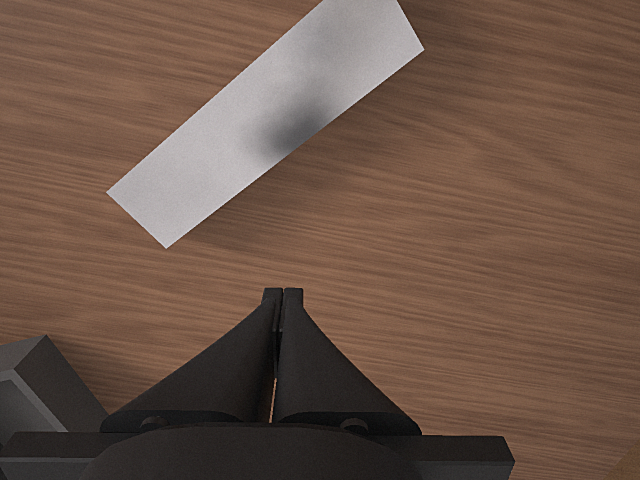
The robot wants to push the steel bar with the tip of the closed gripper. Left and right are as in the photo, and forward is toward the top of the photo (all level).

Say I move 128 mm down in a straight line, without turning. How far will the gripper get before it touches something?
About 115 mm
